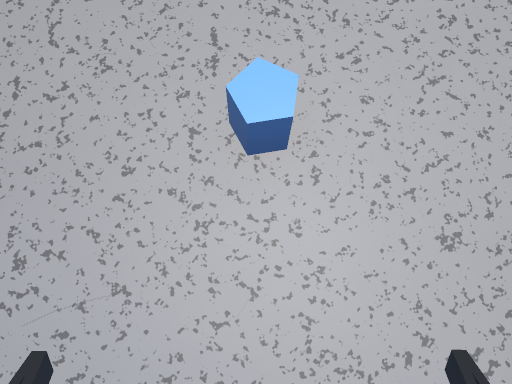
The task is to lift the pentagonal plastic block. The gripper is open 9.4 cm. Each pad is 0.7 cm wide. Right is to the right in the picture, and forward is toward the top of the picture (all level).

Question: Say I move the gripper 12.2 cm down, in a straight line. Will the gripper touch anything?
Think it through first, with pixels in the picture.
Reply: Path of the gripper's tip: (250, 360) to (250, 347)
Height above the table: 11.3 cm to -0.9 cm
After 11.1 cm, a finger hits the table at (356, 352).
Answer: Yes
